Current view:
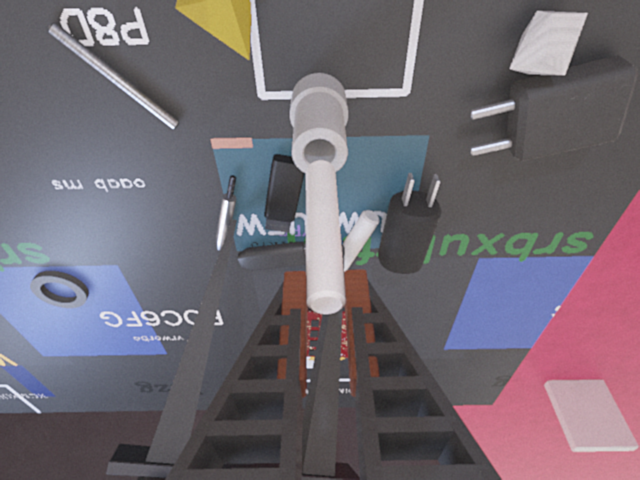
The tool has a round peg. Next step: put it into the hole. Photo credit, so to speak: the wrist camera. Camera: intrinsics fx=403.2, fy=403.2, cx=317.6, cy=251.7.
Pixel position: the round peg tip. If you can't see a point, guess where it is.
(320, 170)
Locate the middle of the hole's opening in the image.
(319, 154)
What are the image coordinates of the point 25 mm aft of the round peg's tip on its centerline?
(322, 217)
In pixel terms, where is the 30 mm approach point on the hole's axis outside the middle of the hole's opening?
(320, 204)
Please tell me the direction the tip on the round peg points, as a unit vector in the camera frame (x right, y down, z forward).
[-0.02, -0.75, 0.66]
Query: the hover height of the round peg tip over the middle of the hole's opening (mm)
5
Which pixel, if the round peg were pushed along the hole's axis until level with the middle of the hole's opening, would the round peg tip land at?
(320, 162)
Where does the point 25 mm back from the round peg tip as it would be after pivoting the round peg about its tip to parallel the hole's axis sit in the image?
(321, 214)
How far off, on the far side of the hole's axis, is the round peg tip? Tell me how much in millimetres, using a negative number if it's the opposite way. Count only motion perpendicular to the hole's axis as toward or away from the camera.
4
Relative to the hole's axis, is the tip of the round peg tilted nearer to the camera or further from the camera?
Nearer
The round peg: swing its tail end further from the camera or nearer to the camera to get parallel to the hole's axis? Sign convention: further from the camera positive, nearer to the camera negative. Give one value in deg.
-3
